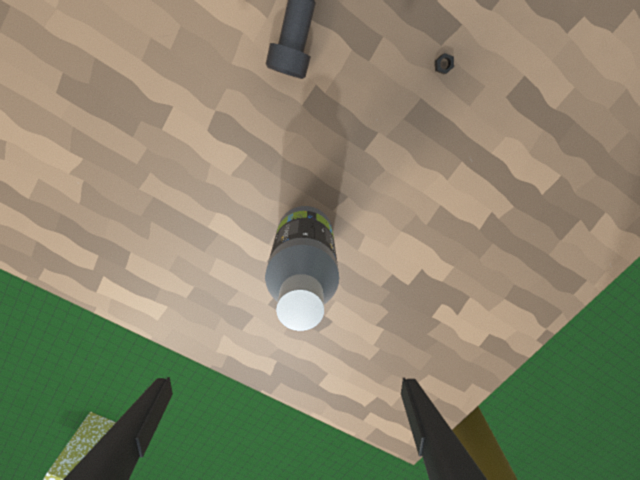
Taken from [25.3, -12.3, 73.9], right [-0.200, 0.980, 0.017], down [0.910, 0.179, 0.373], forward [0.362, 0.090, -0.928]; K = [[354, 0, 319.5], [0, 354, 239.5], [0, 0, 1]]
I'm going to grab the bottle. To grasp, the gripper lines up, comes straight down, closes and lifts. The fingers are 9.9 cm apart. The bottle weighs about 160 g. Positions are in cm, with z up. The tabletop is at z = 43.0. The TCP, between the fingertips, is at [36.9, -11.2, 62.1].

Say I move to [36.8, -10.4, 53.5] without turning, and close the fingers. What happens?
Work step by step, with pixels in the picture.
Open fingertips: [233, 287] and [384, 288]
Their height above the table: 10.5 cm
Way in: clear.
The fingers overlap it by 2.6 cm from their tips.
Width at the pads: 3.3 cm
Once gripped, the pads press on it about 35° from head-on.
Weight: about 160 g
Center of mass: [303, 257], 0.1 cm horizontally from the middle of where it's gripped
The pads can hold that.
Answer: It's held firmly, and lifts cleanly.

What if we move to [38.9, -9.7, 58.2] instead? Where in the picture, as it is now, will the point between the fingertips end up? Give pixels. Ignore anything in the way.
[311, 365]

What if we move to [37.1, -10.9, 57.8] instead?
[296, 330]

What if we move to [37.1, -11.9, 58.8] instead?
[276, 338]

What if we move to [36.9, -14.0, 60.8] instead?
[228, 355]
